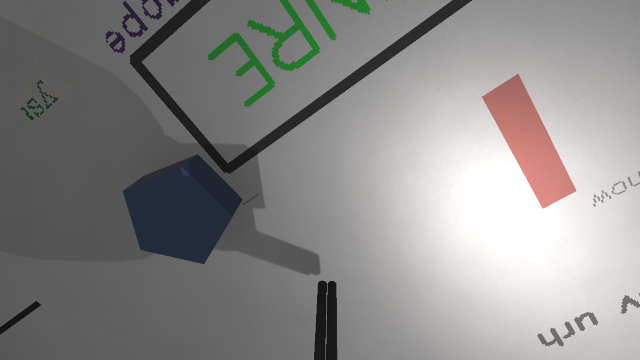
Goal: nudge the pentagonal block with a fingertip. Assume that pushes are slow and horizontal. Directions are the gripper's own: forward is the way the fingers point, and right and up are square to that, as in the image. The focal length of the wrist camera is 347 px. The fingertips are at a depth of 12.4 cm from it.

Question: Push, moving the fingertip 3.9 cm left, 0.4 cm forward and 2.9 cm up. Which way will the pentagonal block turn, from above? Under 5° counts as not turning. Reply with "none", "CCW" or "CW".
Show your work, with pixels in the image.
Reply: The push goes from [327, 288] to [210, 213].
In the image, it goes mostly left.
The center of mass is at [184, 210]. Projected to the push's height, it's at [181, 213].
The push's line passes above the center of mass.
Pushing left, above the center of mass, turns it counterclockwise.
Answer: CCW

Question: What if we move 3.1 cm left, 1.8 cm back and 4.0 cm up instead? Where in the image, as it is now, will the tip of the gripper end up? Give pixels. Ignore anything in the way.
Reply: [207, 230]

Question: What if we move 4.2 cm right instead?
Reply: [444, 292]
